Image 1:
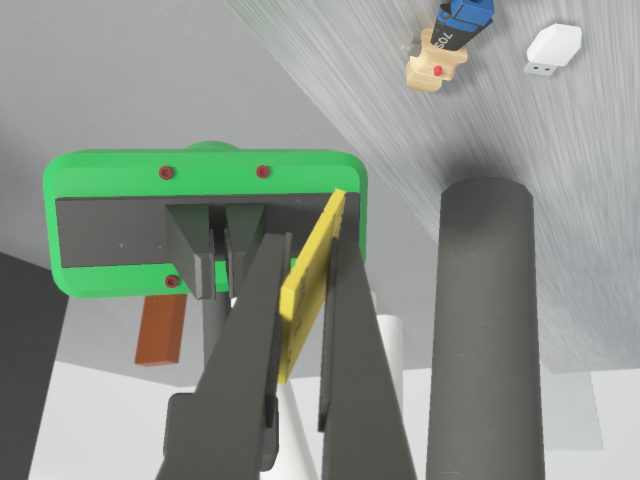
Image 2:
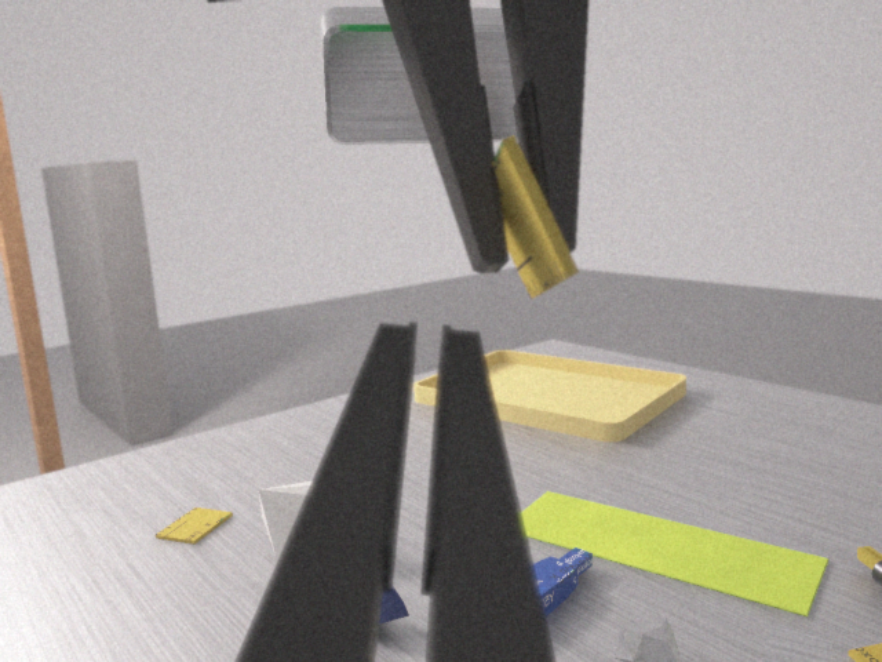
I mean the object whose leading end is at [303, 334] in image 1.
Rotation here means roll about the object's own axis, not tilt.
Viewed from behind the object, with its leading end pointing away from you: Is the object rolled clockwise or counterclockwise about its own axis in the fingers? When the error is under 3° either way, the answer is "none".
clockwise
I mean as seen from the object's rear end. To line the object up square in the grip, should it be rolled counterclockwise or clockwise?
counterclockwise
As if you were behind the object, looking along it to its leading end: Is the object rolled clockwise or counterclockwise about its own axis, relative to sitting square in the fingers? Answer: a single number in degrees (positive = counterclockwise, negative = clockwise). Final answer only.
-18
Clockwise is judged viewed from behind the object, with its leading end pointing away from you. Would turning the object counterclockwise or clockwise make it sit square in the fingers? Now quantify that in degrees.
18° counterclockwise
